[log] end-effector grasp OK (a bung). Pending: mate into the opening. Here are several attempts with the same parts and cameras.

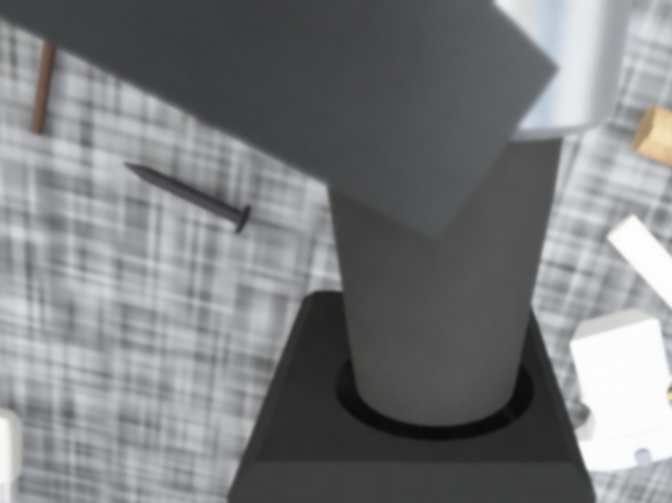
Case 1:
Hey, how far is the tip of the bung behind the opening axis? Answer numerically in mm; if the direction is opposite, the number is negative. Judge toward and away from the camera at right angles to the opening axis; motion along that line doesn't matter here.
0.0
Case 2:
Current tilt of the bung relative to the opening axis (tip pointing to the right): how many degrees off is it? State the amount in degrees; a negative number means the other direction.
0
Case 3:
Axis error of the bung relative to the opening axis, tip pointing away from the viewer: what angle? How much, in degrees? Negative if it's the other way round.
0
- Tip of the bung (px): (435, 380)
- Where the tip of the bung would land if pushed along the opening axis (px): (435, 381)

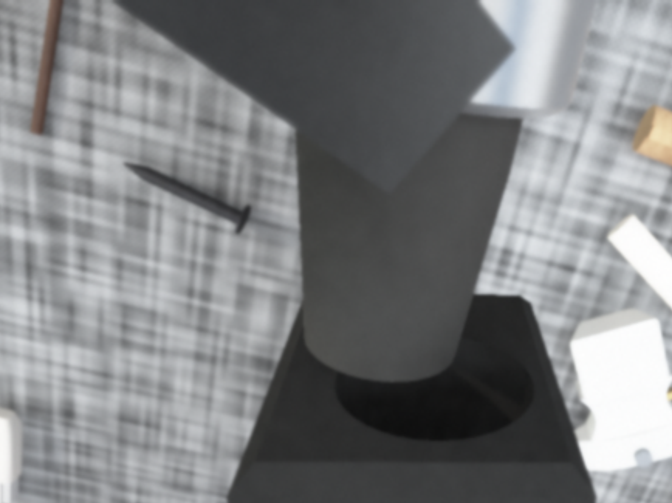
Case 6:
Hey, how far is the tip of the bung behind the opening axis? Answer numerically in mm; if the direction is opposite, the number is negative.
+5.7
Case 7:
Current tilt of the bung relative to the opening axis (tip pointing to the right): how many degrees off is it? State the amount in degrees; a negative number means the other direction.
-7
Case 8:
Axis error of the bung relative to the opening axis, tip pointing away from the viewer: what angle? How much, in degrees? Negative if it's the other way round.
+1
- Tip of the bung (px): (381, 341)
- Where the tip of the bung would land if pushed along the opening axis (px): (381, 355)

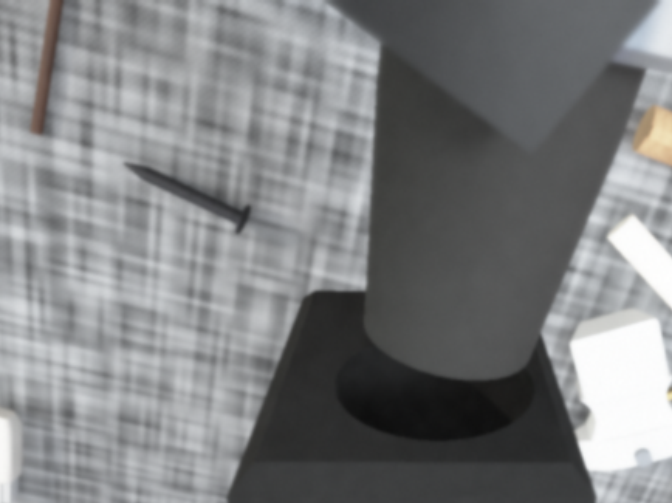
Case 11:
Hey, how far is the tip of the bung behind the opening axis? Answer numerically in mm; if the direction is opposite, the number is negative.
-2.0
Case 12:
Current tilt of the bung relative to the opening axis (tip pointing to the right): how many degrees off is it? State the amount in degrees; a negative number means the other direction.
-9
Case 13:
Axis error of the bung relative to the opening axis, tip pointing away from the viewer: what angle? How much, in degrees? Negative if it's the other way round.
0
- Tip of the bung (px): (448, 333)
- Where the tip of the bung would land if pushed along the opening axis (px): (446, 391)

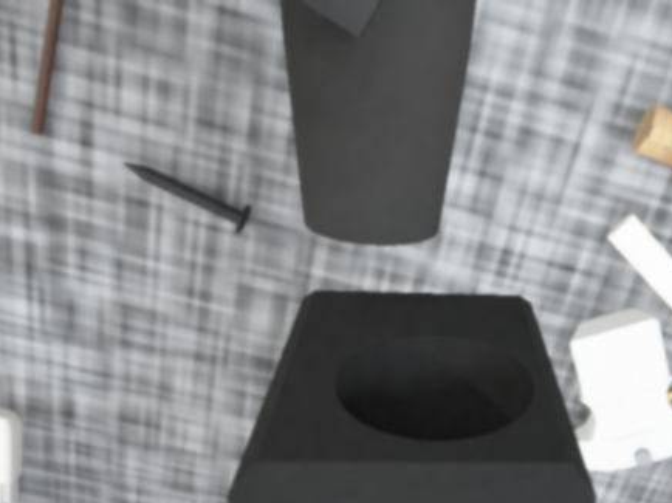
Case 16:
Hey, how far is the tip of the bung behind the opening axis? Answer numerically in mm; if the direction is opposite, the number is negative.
+21.6
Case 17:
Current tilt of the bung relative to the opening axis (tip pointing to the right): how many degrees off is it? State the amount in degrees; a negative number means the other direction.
-3
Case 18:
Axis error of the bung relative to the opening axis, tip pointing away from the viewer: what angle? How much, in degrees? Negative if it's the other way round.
-1
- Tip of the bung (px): (372, 224)
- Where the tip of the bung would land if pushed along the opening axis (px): (374, 299)

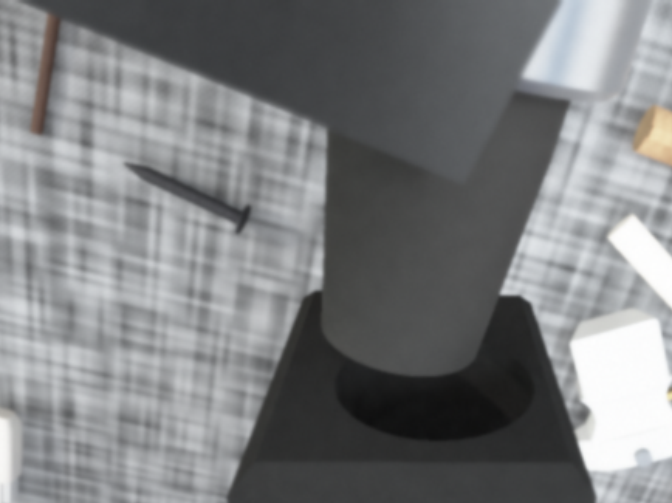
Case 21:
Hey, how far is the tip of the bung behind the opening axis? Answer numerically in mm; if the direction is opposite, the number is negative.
+2.8
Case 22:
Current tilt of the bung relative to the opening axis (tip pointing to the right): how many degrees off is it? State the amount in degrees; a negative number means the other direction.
-10
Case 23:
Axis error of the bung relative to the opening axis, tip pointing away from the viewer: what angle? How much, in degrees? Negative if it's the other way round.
+1
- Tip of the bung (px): (401, 333)
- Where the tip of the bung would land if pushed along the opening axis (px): (401, 368)

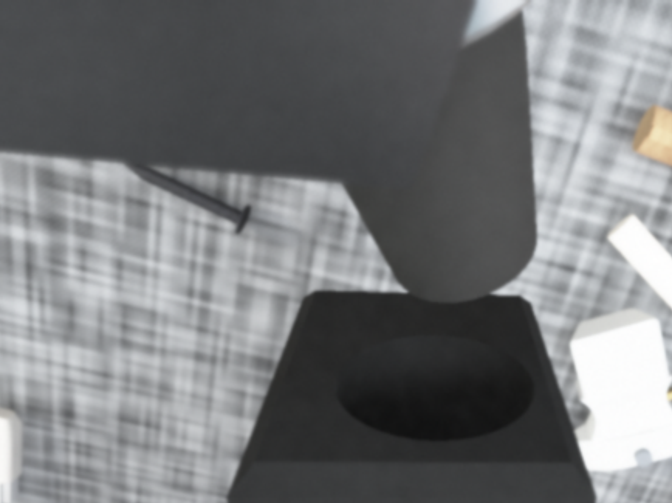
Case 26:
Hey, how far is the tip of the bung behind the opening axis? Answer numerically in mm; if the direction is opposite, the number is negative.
+10.8
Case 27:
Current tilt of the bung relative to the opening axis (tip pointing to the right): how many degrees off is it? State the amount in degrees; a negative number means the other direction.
+15
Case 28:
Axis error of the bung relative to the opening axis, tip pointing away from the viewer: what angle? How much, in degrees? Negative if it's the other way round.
+22
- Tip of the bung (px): (463, 247)
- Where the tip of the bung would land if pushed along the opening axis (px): (458, 336)

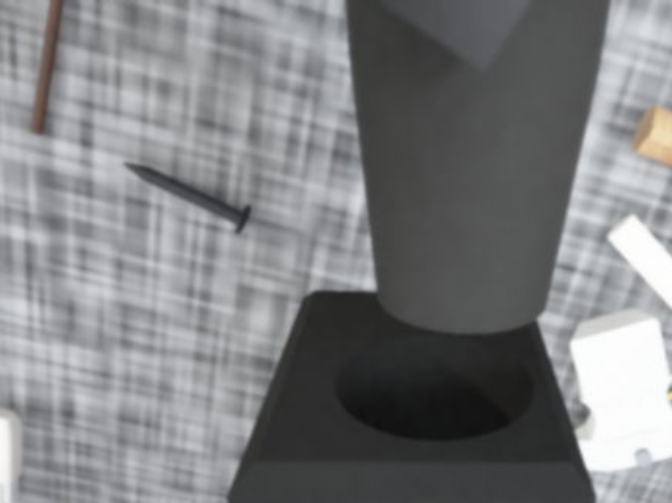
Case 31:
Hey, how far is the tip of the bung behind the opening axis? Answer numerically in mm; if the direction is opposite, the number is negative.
0.0
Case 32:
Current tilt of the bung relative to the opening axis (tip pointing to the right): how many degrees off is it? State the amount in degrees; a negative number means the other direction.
0
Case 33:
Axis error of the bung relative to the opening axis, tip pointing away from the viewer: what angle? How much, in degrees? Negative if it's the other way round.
0
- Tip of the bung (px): (462, 294)
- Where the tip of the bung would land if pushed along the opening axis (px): (457, 382)
